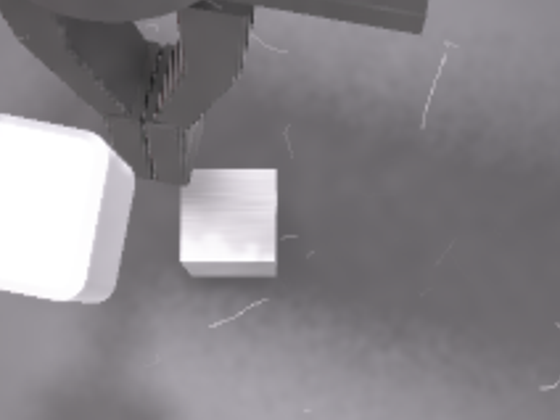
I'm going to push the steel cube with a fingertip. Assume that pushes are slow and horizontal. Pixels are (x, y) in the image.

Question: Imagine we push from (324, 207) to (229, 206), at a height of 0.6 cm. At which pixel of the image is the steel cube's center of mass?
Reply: (231, 225)

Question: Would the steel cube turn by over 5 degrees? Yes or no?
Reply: Yes
